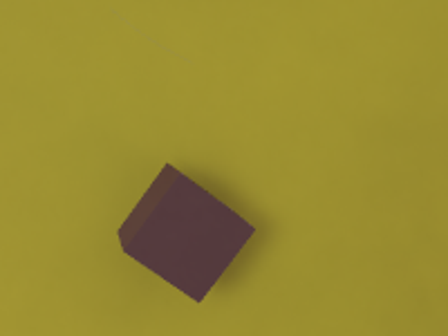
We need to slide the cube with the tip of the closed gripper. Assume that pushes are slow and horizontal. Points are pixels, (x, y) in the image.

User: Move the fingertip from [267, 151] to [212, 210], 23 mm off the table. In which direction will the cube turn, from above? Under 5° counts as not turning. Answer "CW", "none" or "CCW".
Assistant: none
